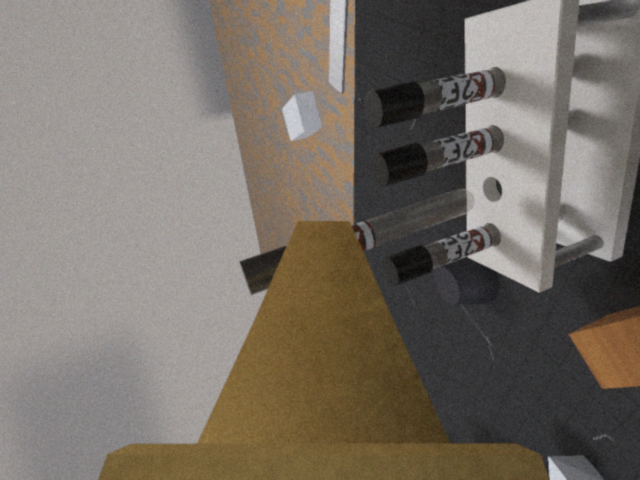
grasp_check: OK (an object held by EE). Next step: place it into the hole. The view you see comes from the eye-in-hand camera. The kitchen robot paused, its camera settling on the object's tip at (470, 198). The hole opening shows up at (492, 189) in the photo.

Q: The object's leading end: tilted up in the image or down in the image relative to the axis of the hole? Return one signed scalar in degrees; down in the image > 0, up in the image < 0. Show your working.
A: Leading end at (470, 198)
50 mm back along its center line: (327, 249)
If it were straight, that would be at (327, 244)
The difference has a component of 4.8 px down in the image
At about 3.55 px/mm, that's 4.8 / 3.55 = 1.4 mm
Its tail end leans asin(1.4 / 50) = 2° that way, so its leading end points up in the image
Final answer: -2

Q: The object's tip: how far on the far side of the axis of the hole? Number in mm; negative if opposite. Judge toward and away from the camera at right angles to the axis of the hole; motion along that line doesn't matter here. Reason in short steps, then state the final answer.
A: Leading end at (470, 198), hole at (492, 189)
Gap along the axis ≈ 11.5 mm
Pushed straight in, it lands at (499, 189)
Its miss has a component of 6.6 px closer to the camera
Scale that way ≈ 2.25 px/mm
Offset = 6.6 / 2.25 = 2.9 mm
Final answer: -2.9

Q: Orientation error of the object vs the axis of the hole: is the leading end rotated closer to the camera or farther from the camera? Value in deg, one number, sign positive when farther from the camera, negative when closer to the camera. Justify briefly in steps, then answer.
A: If it were straight, the object would be seen about 51° from end-on
It's seen about 53° from end-on
Its tail end leans 53 - 51 = 2° farther from the camera, so its leading end points closer to the camera
Final answer: -2

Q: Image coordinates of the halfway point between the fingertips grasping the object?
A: (323, 245)

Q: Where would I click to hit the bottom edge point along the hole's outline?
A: (496, 201)

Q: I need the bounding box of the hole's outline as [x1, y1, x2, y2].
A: [482, 176, 502, 202]

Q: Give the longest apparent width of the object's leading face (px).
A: 12

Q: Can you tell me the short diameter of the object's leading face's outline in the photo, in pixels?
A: 7

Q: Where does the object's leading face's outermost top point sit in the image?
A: (468, 192)

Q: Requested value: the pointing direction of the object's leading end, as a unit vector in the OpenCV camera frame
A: [0.91, -0.32, 0.25]
